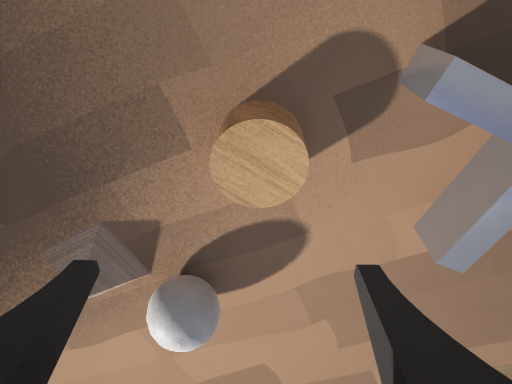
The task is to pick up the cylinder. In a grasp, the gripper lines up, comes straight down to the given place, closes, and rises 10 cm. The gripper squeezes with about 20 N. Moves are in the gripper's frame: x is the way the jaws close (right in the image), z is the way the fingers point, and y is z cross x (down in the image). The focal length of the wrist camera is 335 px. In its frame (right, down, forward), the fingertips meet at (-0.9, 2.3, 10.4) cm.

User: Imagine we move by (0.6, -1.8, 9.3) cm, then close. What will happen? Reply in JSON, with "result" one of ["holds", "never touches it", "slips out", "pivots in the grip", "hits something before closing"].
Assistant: {"result": "slips out"}

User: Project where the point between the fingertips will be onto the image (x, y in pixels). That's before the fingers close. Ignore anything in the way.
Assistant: (253, 114)

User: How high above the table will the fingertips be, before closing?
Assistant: 1.1 cm

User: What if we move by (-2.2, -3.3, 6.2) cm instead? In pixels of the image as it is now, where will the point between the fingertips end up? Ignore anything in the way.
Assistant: (183, 102)

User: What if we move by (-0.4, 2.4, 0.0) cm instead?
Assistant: (216, 317)

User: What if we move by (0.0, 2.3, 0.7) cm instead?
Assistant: (230, 299)

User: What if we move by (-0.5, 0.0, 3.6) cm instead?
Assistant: (220, 203)
